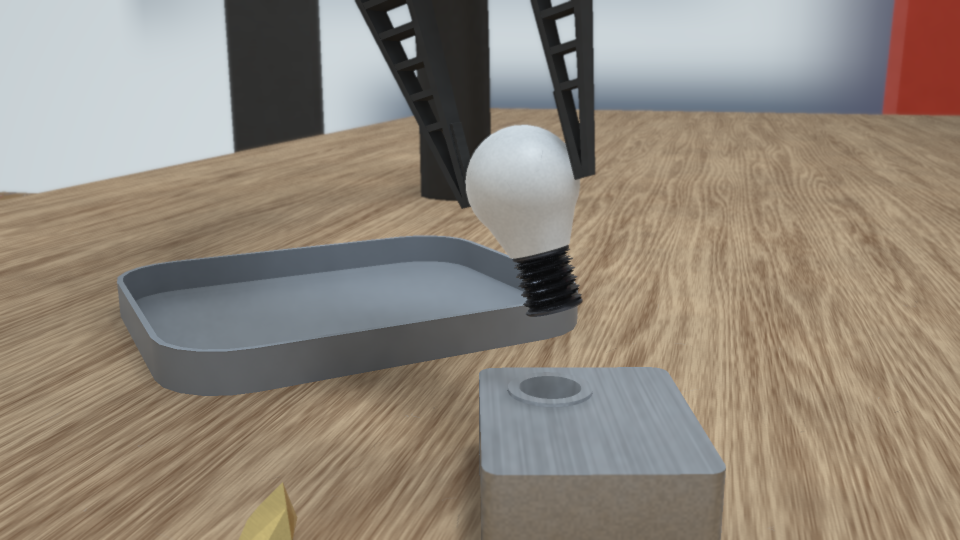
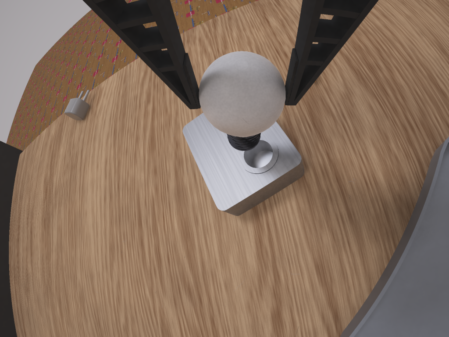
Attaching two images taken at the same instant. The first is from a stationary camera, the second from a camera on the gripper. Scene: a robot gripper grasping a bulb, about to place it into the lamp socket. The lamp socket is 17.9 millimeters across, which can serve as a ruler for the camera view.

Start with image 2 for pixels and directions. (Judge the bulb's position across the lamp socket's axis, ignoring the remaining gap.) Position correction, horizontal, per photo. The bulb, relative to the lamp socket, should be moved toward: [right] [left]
Right
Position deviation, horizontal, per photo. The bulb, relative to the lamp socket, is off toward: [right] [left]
Left
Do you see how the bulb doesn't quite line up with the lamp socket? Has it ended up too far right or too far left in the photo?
It's ended up too far left.
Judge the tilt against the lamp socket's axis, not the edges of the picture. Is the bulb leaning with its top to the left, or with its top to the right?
Top to the right
